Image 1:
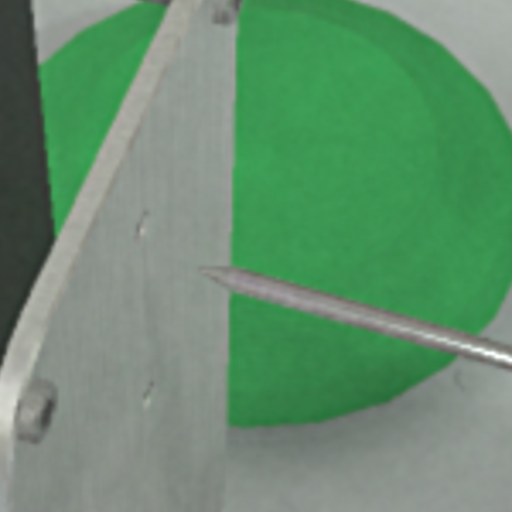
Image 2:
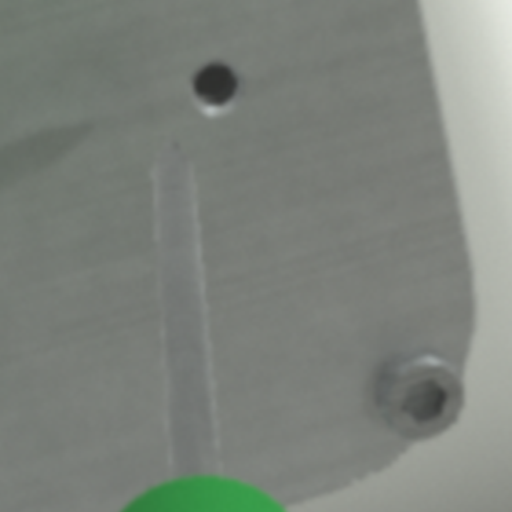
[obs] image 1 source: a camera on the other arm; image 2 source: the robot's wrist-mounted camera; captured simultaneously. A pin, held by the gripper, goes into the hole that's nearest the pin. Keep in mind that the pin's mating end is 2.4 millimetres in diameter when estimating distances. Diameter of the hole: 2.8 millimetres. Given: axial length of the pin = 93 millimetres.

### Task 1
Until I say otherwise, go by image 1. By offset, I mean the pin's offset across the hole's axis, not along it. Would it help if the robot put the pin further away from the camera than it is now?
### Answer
No

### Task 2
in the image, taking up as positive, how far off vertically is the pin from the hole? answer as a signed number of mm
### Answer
-2.4 mm

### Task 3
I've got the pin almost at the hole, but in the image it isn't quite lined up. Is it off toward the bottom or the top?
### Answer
bottom

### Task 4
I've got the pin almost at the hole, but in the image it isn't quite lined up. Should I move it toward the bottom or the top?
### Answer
top

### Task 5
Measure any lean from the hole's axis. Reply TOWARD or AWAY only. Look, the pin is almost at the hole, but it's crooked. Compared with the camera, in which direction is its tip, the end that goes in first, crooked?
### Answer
TOWARD
